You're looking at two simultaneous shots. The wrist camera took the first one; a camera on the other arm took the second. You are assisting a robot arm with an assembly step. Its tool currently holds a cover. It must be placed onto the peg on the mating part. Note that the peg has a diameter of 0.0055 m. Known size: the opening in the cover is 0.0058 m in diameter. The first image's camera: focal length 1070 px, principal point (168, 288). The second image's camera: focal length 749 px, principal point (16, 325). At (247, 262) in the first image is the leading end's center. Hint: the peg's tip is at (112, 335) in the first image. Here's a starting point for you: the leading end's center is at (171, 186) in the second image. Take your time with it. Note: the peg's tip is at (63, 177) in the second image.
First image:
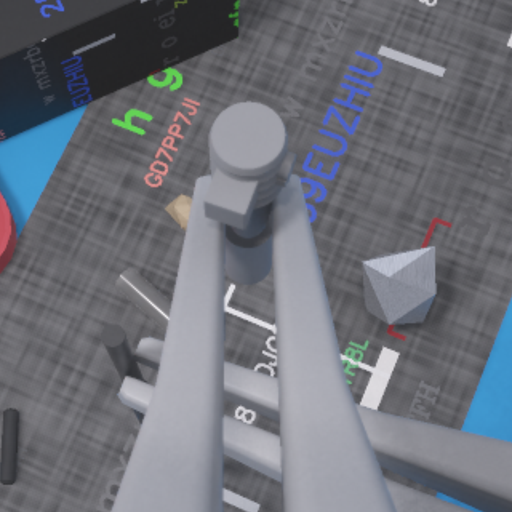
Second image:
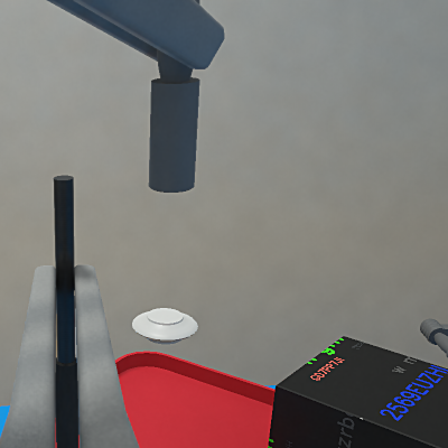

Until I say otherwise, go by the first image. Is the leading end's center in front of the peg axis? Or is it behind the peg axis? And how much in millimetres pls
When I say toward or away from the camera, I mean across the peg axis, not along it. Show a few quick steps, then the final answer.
The first image: leading end at (247, 262), peg at (112, 335)
The second image: leading end at (171, 186), peg at (63, 177)
Let g be the gap along the axis, d the offset away from the first image's camera, and s the offset to the right in the first image
s ≈ 33.3 mm
In the first image it looks 2.4 mm out along the axis: 0.3 g + 0.93 d - 0.22 s = 2.4
In the second image it looks -2.8 mm out along the axis: 0.97 g + 0.13 d - 0.21 s = -2.8
Solving: g = 3.1 mm, d = 9.5 mm
=> 9.5 mm behind
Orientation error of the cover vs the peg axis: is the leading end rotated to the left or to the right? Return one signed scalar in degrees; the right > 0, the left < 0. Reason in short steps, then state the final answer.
Leading end at (247, 262)
50 mm back along its center line: (248, 172)
If it were straight, that would be at (246, 169)
The difference has a component of 0.6 px to the right
At about 5.5 px/mm, that's 0.6 / 5.5 = 0.1 mm
Its rear end leans asin(0.1 / 50) = 0° that way
=> 0
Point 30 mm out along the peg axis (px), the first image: (94, 294)
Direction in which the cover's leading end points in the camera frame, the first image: [0.07, 0.30, 0.95]
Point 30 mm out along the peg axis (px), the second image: (61, 61)
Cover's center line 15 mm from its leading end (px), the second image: (173, 123)
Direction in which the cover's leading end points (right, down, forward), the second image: [0.05, 0.90, 0.43]
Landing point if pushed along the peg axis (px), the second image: (170, 198)
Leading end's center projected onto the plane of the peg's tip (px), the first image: (247, 267)
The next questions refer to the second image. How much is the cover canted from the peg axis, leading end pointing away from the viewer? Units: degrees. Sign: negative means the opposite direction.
1
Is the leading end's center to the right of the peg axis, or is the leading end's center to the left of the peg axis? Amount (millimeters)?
27.3 mm right
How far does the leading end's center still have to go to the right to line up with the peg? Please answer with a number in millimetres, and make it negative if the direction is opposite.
-27.3
